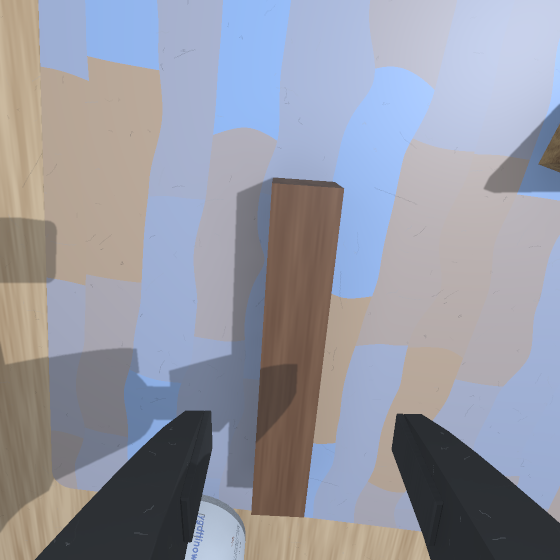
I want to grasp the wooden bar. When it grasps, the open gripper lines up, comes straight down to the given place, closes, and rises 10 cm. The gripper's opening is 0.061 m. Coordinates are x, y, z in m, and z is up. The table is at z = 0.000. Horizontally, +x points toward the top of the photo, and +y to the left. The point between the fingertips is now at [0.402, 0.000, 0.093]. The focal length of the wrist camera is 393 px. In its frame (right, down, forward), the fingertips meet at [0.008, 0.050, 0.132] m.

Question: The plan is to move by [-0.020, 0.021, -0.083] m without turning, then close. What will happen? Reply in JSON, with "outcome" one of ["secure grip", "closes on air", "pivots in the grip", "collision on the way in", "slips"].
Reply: {"outcome": "collision on the way in"}

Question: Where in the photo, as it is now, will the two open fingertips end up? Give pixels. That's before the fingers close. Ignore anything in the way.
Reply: [199, 355] and [310, 357]

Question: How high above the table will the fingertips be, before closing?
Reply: 0.010 m

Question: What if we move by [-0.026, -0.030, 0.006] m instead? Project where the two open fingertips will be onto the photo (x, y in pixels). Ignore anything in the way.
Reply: [301, 503] and [478, 506]

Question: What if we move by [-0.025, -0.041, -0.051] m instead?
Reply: [317, 398] and [444, 400]

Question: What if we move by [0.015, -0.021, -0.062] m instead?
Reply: [275, 312] and [404, 315]

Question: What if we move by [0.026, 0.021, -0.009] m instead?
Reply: [148, 345] and [330, 349]

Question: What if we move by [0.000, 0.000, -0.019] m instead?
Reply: [220, 393] and [379, 396]

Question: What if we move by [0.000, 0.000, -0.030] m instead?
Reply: [223, 378] and [373, 380]

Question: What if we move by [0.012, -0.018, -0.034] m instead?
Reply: [268, 347] and [418, 349]

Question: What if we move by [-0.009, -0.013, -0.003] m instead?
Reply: [251, 444] and [425, 447]
